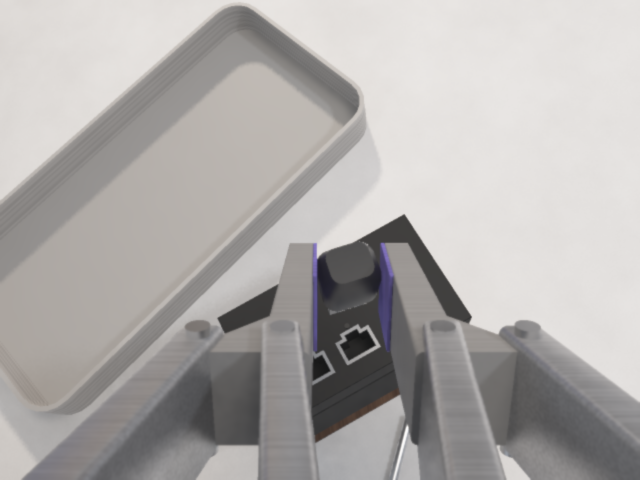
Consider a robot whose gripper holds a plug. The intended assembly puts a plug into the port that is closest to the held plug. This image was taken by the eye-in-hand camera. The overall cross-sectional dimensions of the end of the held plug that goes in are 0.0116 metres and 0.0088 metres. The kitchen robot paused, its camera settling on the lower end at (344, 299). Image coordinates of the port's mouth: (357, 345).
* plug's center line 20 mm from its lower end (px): (347, 279)
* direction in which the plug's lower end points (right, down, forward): [0.00, 0.36, 0.93]
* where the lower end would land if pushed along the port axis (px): (359, 337)
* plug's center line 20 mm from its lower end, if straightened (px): (337, 280)
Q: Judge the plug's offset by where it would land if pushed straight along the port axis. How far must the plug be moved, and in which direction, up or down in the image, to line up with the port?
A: 3 mm down
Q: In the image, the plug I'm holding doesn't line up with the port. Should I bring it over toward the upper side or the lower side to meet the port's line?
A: lower
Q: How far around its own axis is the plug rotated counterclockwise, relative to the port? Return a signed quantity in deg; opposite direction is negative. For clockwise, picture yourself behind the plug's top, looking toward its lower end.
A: -10
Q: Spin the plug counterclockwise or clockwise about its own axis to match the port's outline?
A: counterclockwise
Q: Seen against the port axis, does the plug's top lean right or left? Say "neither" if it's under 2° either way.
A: right
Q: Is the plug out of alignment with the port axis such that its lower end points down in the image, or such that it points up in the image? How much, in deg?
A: 1° down
